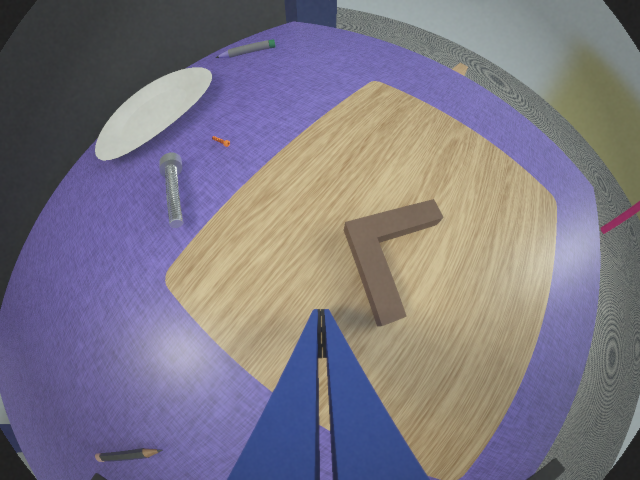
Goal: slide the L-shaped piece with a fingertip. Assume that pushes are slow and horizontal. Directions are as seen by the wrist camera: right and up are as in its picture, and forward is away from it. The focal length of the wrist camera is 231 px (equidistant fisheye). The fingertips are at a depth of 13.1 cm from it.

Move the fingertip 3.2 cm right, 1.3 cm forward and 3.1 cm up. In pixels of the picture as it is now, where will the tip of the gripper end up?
[372, 265]

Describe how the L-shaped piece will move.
It slides along with almost no turn.
